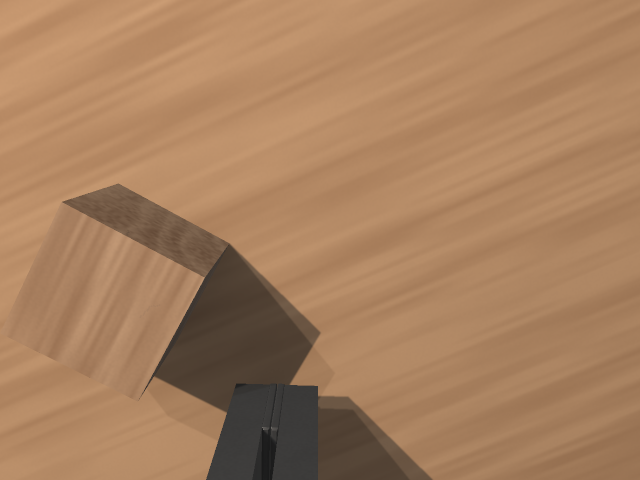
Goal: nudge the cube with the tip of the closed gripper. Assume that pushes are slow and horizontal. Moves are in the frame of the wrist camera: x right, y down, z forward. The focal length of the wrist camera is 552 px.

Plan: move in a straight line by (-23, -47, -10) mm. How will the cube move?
It slides, and turns counterclockwise by about 30° (seen from above).

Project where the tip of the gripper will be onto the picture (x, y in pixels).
(193, 255)
